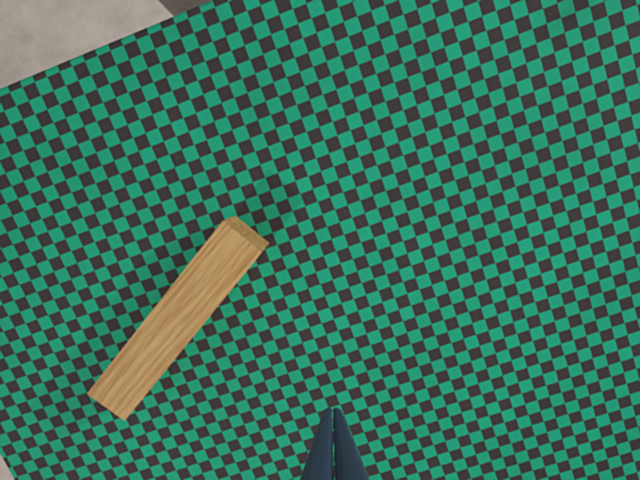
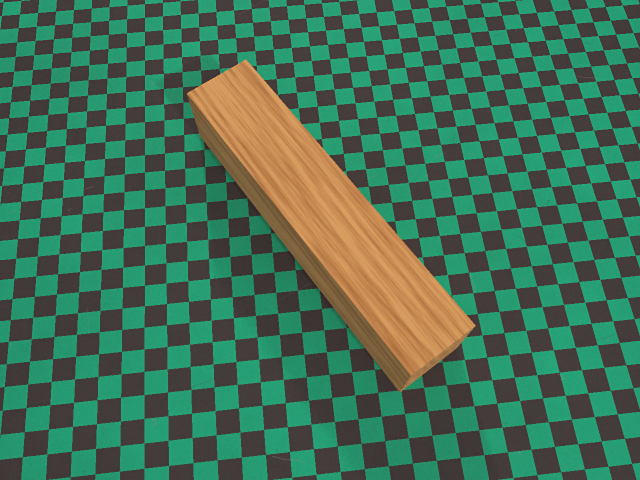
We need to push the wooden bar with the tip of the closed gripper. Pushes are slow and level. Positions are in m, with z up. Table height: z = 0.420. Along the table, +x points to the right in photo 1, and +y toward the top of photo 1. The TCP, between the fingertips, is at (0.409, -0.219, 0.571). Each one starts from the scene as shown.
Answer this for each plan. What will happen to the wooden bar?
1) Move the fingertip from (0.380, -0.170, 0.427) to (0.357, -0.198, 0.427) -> It slides along with almost no turn.
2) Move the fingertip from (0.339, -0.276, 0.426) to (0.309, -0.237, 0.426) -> It slides, and turns clockwise by about 15° (seen from above).
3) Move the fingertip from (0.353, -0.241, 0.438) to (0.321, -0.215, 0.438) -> It slides, and turns counterclockwise by about 20° (seen from above).
